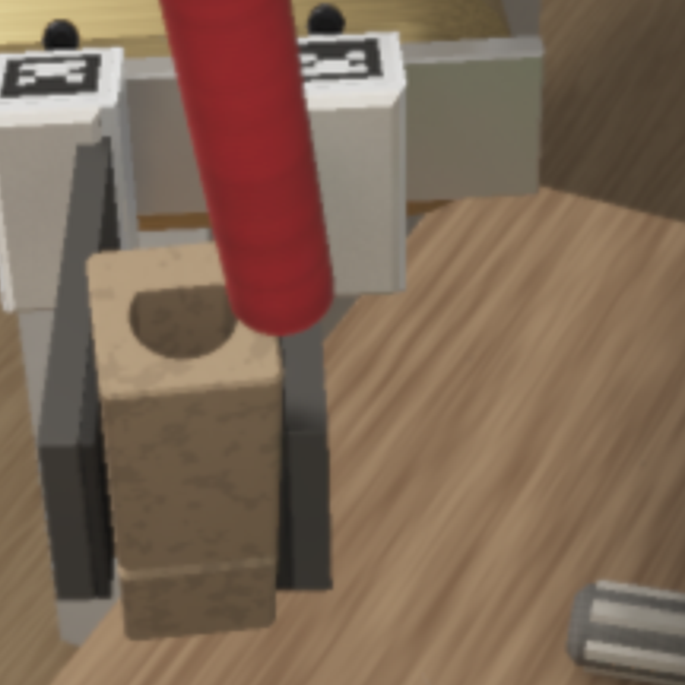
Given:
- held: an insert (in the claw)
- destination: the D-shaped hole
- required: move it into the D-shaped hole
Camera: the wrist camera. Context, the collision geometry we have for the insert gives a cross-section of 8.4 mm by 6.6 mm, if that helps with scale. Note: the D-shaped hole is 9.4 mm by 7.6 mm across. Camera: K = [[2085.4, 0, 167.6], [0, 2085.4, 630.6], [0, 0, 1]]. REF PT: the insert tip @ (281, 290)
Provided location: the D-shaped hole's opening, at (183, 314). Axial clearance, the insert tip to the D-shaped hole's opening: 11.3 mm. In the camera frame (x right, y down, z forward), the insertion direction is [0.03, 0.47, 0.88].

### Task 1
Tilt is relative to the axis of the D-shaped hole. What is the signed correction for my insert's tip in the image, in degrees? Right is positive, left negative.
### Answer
-7.4°

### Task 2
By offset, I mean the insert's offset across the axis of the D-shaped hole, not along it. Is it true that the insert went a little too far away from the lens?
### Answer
No

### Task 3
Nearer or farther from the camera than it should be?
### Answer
nearer

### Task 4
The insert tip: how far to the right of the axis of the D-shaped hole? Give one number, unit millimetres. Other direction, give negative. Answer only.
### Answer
8.0

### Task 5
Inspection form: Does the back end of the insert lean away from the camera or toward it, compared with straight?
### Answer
The back end leans 3.1° toward the camera.

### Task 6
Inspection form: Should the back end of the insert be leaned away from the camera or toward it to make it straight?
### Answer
The back end should be leaned 3.1° away from the camera.

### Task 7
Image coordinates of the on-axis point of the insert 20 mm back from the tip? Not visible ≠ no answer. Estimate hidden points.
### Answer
(250, 129)

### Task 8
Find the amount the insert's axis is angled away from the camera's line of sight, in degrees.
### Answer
34.7

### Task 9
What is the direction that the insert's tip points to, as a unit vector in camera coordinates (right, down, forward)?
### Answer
[0.16, 0.42, 0.89]

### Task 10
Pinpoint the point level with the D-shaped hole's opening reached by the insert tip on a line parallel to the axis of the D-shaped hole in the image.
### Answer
(279, 374)
